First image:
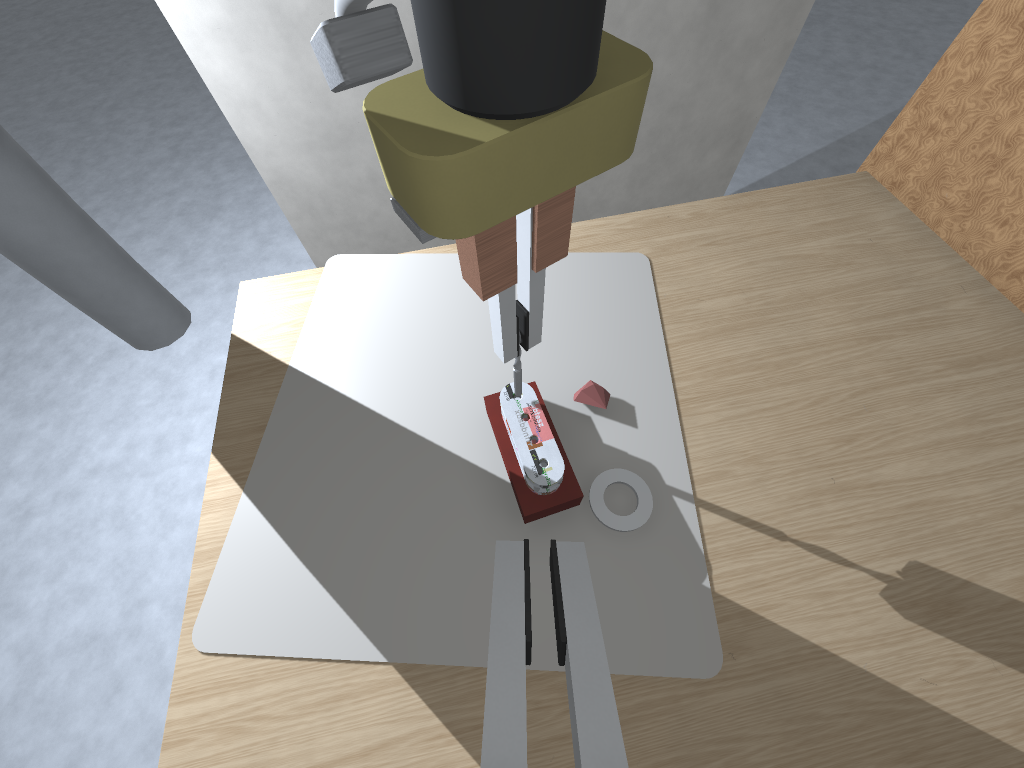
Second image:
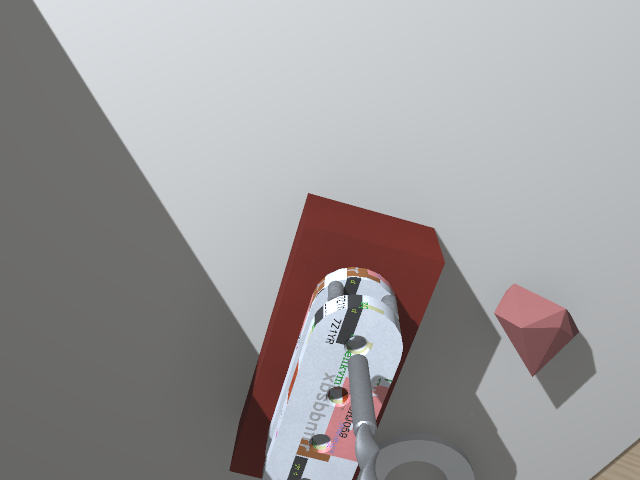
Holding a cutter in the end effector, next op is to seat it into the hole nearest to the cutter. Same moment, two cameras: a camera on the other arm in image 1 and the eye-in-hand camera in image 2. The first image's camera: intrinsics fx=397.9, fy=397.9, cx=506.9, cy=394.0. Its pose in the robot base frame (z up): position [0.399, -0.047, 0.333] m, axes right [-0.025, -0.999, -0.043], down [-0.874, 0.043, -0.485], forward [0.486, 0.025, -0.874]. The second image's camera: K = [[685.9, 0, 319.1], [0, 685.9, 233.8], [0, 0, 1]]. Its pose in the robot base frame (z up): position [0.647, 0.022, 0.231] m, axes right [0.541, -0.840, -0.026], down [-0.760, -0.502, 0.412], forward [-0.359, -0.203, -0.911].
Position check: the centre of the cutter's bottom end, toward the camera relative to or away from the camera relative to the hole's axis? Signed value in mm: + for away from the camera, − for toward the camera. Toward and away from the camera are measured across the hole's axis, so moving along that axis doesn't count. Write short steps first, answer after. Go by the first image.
The first image: leading end at (518, 393), hole at (517, 396)
The second image: leading end at (357, 361), hole at (356, 346)
Let g be the gap along the axis, d the offset away from the first image's camera, and s the offset to the right in the first image
s ≈ 0.7 mm
In the first image it looks 2.4 mm out along the axis: 0.48 g + 0.88 d = 2.4
In the second image it looks 4.5 mm out along the axis: 0.55 g - 0.67 d + 0.49 s = 4.5
Solving: g = 6.5 mm, d = -0.8 mm
Final answer: -0.8
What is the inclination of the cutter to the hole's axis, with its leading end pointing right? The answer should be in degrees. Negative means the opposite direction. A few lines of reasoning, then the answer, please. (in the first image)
Leading end at (518, 393)
30 mm back along its center line: (517, 370)
If it were straight, that would be at (517, 372)
The difference has a component of 0.1 px right
At about 1.39 px/mm, that's 0.1 / 1.39 = 0.1 mm
Its tail end leans asin(0.1 / 30) = 0° that way
Final answer: 0
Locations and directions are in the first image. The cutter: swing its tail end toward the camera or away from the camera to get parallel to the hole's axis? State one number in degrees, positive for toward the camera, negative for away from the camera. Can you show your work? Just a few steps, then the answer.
Leading end at (518, 393)
30 mm back along its center line: (517, 370)
If it were straight, that would be at (517, 372)
The difference has a component of 2.1 px away from the camera
At about 1.18 px/mm, that's 2.1 / 1.18 = 1.8 mm
Its tail end leans asin(1.8 / 30) = 3° that way, so its leading end points toward the camera
Final answer: 3
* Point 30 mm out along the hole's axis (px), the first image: (516, 376)
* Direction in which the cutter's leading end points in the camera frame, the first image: [0.04, 0.53, 0.84]
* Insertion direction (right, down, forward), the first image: [0.04, 0.48, 0.87]
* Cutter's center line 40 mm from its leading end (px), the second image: (367, 451)
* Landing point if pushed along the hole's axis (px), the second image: (357, 349)
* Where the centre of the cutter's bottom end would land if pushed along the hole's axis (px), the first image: (518, 397)
